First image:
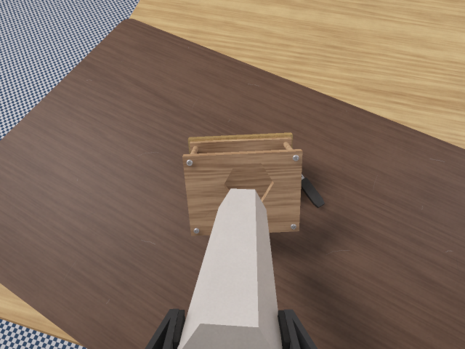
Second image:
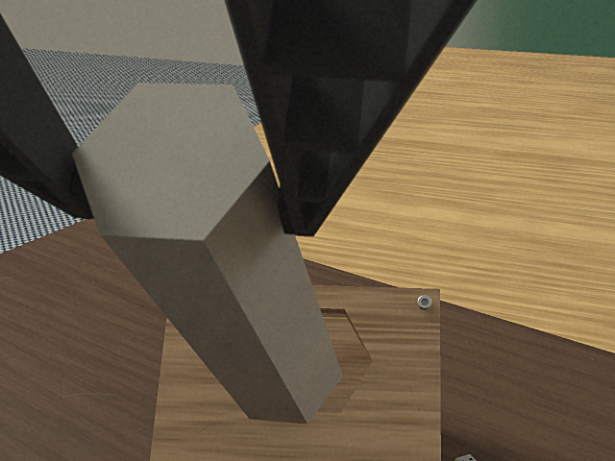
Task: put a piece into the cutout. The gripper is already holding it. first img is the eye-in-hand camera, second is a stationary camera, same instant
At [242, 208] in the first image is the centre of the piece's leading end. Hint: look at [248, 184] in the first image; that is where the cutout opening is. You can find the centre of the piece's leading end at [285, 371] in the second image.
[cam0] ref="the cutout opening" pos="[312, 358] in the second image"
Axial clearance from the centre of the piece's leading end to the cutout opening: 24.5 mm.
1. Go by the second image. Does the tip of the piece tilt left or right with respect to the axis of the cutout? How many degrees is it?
4° right
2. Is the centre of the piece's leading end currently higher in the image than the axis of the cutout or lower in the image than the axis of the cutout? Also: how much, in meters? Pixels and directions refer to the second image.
0.0097 m lower
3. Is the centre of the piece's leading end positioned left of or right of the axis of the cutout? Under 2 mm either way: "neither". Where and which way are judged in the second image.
Left
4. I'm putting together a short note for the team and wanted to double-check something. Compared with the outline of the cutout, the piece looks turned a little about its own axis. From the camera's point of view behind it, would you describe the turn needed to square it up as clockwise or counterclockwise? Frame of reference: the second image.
Counterclockwise
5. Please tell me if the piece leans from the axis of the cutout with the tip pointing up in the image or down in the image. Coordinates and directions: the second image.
Down
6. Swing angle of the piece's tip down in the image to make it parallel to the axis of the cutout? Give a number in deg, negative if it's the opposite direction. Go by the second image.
-5
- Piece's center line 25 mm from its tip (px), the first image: [241, 222]
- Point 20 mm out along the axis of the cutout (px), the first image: [250, 194]
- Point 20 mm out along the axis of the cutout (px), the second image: [308, 345]
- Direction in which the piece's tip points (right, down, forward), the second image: [0.13, 0.44, 0.89]
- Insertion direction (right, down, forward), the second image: [0.07, 0.37, 0.93]
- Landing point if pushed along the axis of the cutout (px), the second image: [291, 386]
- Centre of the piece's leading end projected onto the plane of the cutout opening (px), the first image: [241, 195]
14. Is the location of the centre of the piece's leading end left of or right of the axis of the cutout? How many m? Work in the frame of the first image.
0.0074 m left
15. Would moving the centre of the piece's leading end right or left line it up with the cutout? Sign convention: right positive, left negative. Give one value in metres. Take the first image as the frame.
+0.0074
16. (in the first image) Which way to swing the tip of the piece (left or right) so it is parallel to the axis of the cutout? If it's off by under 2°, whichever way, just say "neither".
Left
